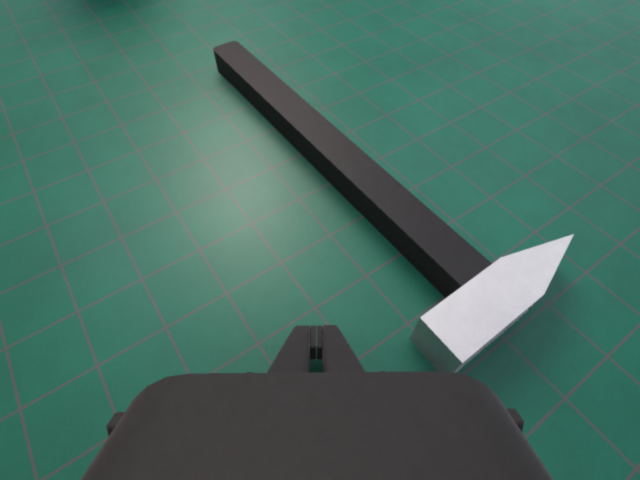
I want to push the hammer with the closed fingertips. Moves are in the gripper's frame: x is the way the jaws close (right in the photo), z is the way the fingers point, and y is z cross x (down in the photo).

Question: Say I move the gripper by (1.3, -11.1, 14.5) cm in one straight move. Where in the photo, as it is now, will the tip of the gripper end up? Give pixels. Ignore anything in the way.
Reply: (334, 74)

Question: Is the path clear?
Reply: No
